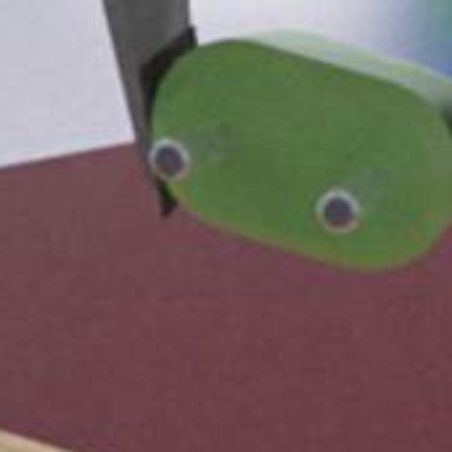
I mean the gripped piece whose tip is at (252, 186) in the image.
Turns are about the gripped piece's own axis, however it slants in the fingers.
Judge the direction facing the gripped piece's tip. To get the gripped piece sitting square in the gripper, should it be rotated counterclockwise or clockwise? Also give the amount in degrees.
16° counterclockwise
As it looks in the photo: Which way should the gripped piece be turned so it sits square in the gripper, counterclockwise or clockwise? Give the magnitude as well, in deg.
16° counterclockwise
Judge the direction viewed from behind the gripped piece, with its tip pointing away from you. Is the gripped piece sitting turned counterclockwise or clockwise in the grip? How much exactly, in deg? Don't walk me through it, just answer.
16° counterclockwise
